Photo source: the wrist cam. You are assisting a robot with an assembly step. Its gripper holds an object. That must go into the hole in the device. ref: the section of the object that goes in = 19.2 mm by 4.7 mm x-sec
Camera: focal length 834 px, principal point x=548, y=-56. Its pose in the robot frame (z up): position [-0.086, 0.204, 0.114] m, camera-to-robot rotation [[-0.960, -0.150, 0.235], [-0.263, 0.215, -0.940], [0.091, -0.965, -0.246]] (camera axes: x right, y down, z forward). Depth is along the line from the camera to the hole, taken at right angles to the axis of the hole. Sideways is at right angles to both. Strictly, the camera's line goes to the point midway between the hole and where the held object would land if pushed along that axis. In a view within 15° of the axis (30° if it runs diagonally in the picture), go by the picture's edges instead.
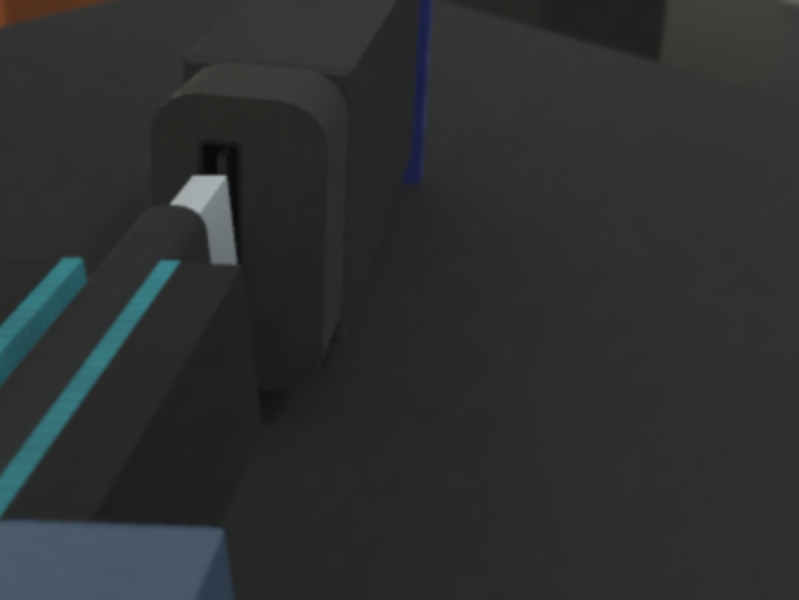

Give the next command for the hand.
Swing the object's rear end 2.2 deg closer to the camera, pivoting on its leading end. Roll it 4.9 deg clockwise, as seen from its rear end. Shift the object 2.2 mm left and 1.8 mm farther from the camera. Then guide it straight in.

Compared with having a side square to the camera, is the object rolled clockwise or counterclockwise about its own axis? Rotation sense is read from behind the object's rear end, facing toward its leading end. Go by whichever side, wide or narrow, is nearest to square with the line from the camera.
counterclockwise

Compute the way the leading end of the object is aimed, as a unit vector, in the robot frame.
[0.24, -0.97, 0.04]

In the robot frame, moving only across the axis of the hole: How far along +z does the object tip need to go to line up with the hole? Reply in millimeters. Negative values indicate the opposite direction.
-0.4

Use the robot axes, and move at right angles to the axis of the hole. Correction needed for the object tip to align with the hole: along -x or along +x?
+x

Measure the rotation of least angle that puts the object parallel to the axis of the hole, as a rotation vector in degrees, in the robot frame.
[2, 1, 0]

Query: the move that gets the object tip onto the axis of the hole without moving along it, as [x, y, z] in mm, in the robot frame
[2.8, 0.7, -0.4]

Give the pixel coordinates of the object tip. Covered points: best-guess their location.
x=217, y=235

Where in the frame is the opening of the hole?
x=220, y=204

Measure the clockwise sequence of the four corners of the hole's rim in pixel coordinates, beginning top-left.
x=202, y=143, x=237, y=146, x=237, y=262, x=203, y=259

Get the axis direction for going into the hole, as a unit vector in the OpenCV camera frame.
[0.02, -0.25, 0.97]

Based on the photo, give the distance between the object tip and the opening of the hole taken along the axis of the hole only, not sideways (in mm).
8.1 mm

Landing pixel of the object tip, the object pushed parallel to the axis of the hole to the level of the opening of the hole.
x=239, y=203

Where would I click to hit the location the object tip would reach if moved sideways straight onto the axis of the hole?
x=197, y=235

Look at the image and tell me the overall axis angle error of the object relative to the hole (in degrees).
2.3 deg
